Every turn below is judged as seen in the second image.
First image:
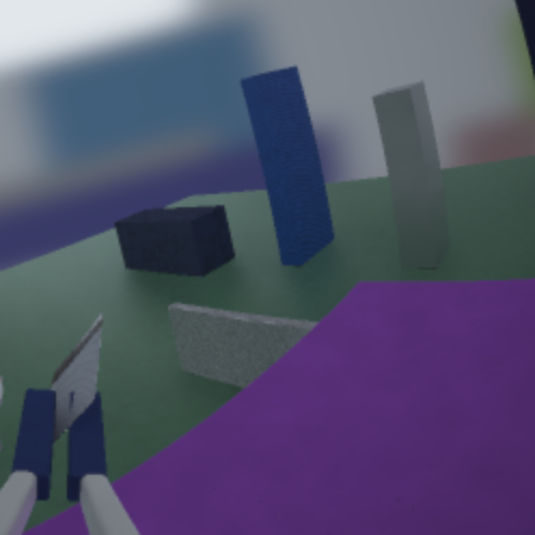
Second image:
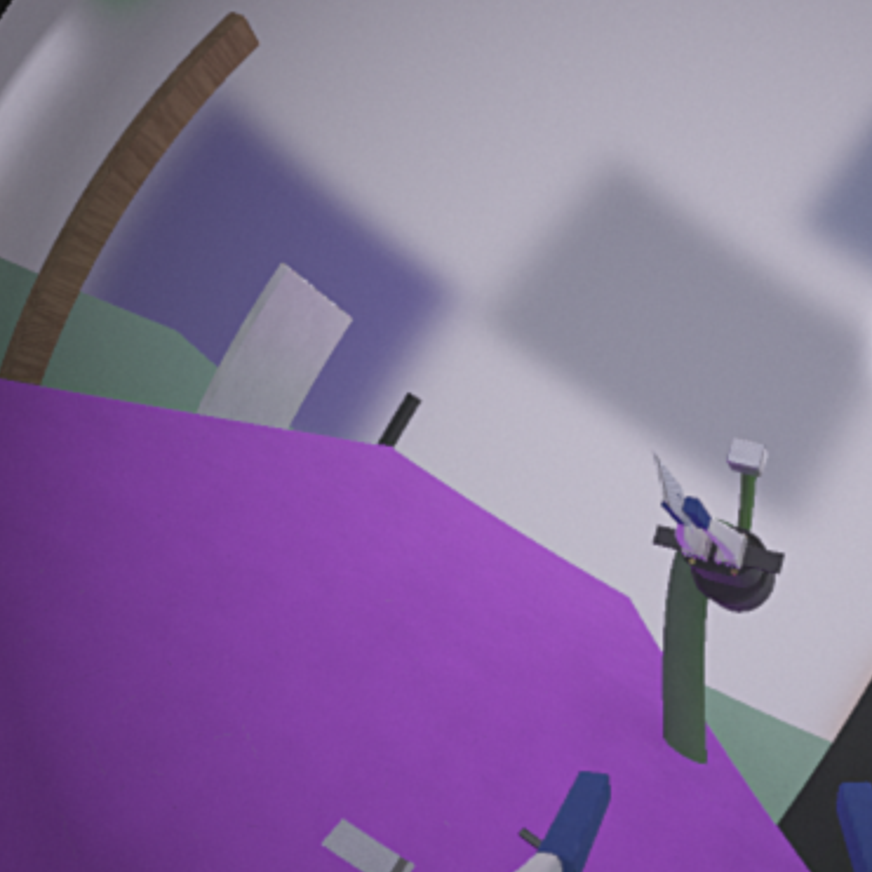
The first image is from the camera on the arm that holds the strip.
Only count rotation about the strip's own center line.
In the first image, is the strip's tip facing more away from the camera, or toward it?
Away

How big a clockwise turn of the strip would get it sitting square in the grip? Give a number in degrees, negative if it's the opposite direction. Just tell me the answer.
31
